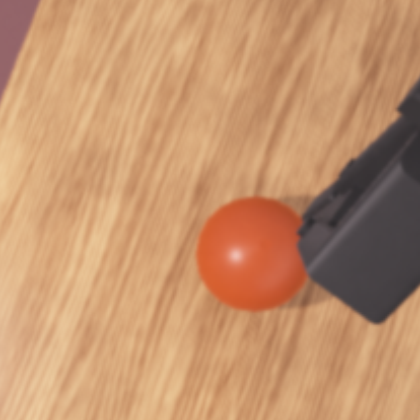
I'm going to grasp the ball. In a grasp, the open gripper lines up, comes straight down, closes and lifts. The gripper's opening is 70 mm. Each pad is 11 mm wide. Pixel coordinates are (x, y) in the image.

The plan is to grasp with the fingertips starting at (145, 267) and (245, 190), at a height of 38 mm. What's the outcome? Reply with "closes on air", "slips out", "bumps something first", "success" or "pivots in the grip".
bumps something first
